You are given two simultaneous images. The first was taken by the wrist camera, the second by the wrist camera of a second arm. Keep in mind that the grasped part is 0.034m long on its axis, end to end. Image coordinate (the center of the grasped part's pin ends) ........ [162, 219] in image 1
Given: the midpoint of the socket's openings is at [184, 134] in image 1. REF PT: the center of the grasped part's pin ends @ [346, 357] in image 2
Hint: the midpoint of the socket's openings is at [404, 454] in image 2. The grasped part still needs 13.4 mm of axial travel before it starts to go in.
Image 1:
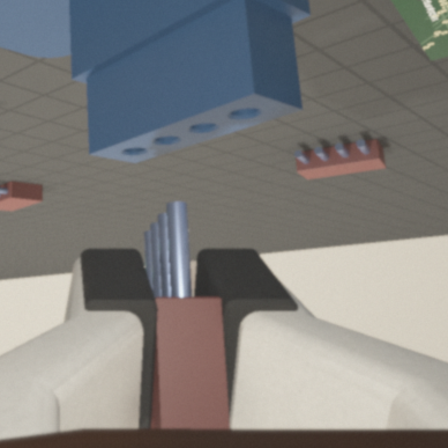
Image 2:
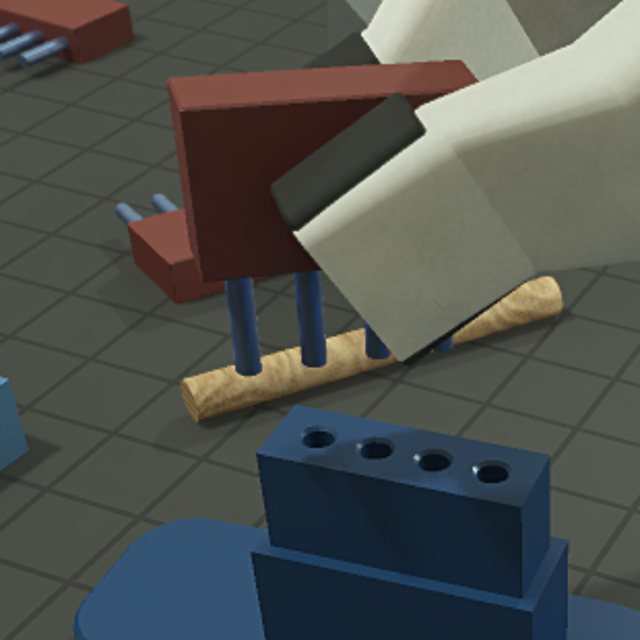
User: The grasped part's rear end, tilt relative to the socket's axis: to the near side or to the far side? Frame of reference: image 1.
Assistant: near side
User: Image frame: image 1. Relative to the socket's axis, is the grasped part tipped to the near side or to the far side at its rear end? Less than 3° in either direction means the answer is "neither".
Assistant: neither
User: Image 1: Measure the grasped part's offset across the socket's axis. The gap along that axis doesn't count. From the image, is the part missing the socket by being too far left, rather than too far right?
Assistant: Yes
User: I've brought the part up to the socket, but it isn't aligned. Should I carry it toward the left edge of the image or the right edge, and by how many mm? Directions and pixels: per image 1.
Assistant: The right edge, 5 mm
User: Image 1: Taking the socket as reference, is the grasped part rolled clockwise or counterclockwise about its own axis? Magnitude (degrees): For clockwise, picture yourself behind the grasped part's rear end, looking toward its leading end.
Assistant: 36.5° counterclockwise
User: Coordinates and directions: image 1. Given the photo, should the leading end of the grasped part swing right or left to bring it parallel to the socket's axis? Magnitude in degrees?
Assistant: 0.9° left
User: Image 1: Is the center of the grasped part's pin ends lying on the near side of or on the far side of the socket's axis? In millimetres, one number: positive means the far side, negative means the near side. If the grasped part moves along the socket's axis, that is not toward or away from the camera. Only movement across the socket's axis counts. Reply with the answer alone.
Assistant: 5
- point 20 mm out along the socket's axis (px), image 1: [193, 254]
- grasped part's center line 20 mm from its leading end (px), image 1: [168, 339]
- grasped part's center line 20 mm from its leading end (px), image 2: [336, 204]
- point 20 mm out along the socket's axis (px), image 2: [394, 317]
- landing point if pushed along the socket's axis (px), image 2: [356, 446]
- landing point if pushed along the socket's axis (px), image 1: [158, 144]
